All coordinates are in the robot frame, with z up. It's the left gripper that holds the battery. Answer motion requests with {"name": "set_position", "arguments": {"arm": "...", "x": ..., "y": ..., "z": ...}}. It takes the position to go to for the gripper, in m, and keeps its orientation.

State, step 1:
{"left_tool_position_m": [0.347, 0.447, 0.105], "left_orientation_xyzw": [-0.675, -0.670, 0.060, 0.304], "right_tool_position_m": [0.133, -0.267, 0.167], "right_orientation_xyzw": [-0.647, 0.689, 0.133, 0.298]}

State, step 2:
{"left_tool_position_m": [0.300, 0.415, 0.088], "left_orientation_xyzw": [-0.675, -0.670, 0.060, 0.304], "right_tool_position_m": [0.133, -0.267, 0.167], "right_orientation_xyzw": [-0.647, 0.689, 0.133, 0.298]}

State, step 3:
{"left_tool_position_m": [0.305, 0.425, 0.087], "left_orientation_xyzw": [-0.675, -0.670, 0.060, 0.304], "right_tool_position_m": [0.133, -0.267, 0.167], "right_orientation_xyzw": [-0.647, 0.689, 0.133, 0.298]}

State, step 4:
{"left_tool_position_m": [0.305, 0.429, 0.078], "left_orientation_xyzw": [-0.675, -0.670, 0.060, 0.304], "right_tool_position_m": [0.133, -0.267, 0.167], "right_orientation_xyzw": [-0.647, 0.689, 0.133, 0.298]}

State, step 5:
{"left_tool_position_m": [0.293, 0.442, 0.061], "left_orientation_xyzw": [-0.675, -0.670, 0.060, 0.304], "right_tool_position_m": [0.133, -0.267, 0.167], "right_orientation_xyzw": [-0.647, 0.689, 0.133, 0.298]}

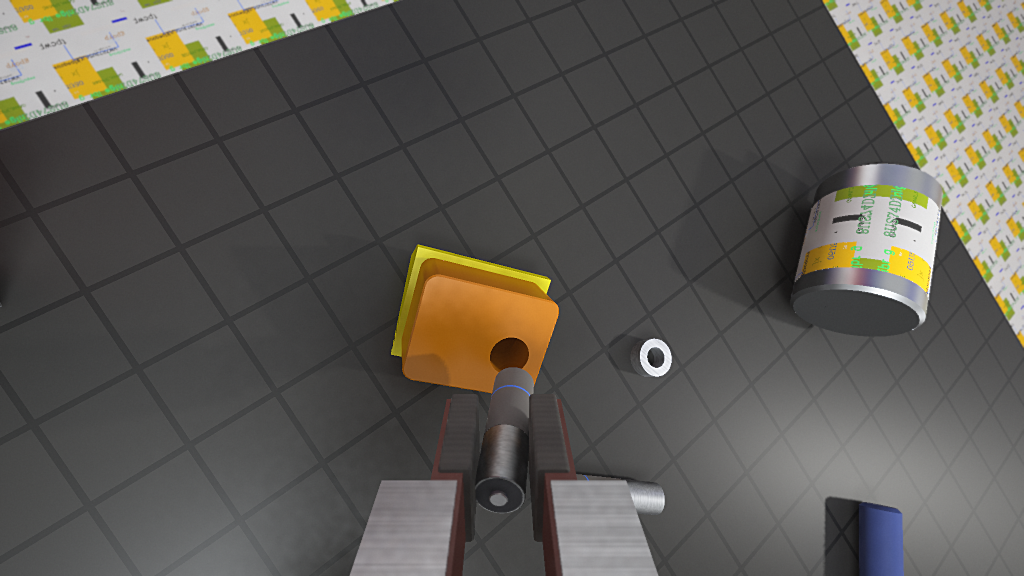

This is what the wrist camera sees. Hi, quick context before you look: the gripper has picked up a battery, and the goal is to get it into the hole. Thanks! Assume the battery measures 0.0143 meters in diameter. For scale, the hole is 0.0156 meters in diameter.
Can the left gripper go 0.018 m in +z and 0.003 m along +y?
{"name": "set_position", "arguments": {"arm": "left", "x": 0.293, "y": 0.445, "z": 0.079}}
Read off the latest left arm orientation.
[-0.675, -0.670, 0.060, 0.304]
